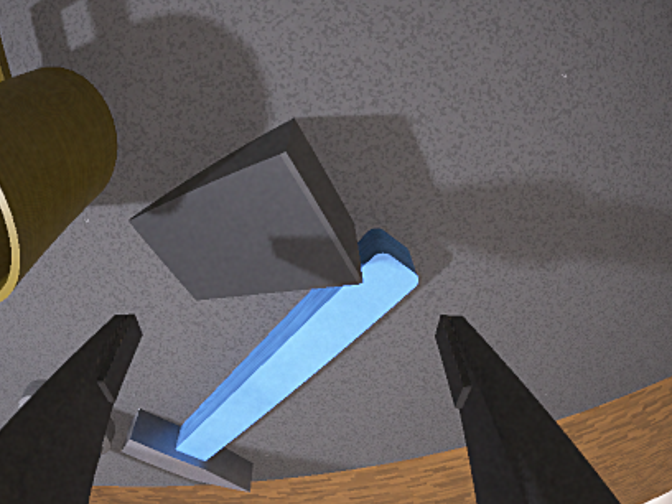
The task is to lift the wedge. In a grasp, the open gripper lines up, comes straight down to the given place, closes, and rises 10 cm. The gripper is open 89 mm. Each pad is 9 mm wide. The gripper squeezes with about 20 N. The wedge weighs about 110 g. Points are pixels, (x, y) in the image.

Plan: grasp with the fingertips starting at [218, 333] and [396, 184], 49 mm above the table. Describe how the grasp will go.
The fingers miss it, and close on air.
